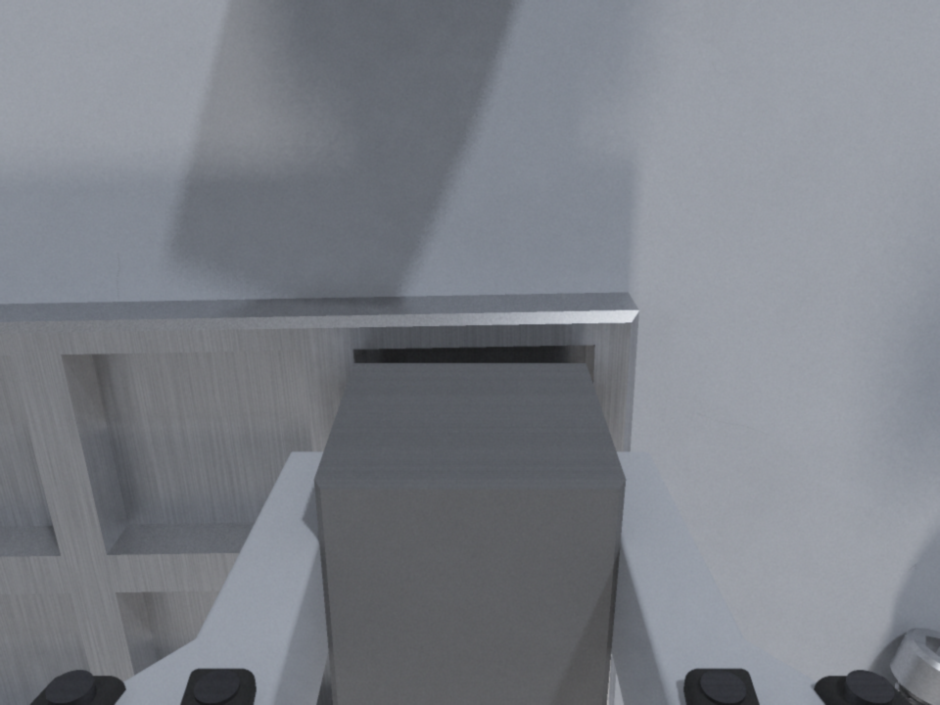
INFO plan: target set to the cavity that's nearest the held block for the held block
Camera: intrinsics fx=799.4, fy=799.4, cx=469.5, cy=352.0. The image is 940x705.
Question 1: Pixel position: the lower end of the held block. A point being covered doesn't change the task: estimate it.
[469, 461]
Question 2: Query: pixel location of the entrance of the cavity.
[475, 453]
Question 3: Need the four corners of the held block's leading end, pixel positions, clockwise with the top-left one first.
[360, 365], [579, 365], [569, 548], [370, 548]
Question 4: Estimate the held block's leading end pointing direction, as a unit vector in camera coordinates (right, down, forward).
[0.00, -0.38, 0.93]
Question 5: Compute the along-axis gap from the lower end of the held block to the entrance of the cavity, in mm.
2.5 mm
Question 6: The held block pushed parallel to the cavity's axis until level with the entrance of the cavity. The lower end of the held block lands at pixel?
[469, 455]
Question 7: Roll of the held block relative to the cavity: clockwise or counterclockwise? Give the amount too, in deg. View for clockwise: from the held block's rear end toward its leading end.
Clockwise, 1 degree
